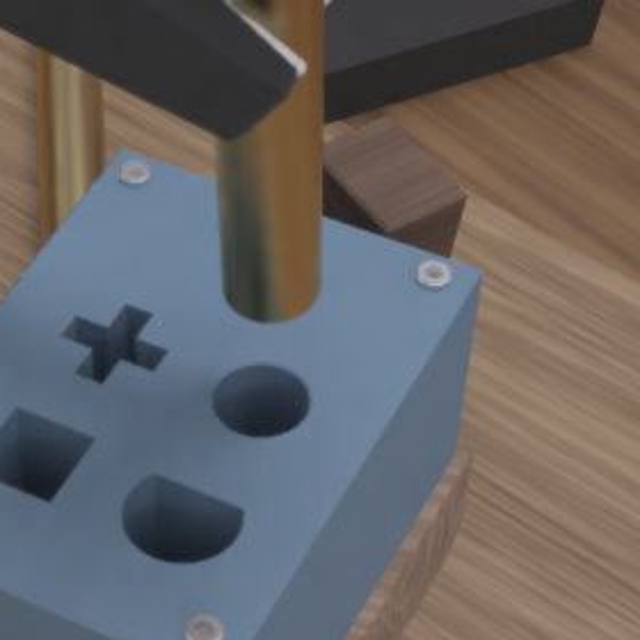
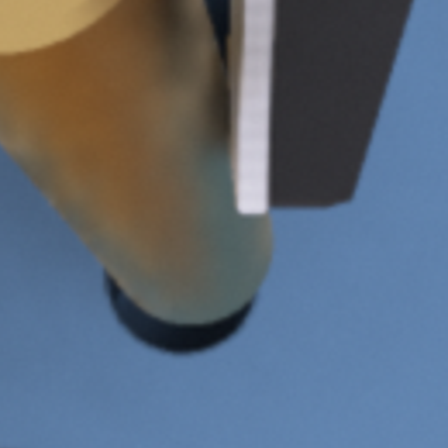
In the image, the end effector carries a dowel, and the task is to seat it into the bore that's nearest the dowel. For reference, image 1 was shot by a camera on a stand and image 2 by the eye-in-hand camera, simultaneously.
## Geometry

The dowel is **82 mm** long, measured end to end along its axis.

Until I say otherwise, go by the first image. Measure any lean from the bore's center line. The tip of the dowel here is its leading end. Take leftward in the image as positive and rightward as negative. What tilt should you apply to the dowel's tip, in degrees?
2°
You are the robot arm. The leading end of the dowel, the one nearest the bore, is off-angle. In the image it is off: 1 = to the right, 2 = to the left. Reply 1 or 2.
1
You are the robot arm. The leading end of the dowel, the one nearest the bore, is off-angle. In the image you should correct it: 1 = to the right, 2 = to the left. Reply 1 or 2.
2
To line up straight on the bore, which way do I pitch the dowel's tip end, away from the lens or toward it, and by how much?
Toward the lens, 7°
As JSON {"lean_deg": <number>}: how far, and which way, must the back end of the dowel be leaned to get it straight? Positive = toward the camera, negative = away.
{"lean_deg": -7}
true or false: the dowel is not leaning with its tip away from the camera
false
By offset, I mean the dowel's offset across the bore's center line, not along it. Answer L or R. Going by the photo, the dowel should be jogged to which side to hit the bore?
L
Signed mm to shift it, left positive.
0.8 mm
